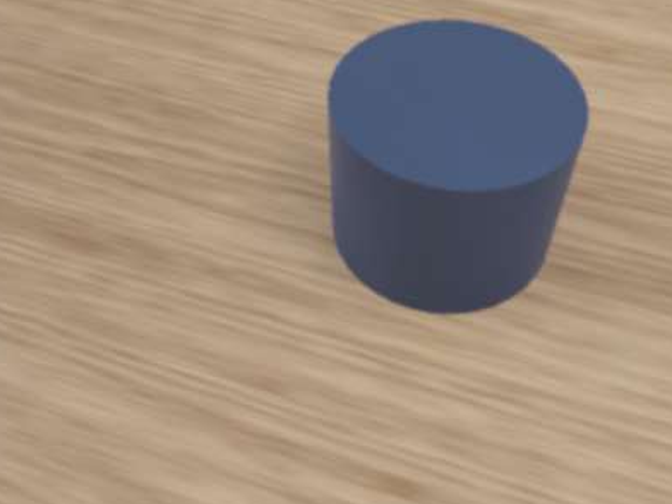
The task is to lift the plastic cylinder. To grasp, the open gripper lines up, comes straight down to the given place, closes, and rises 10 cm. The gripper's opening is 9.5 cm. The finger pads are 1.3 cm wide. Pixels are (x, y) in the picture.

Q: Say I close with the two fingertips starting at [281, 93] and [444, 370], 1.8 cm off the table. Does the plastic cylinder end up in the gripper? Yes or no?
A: No
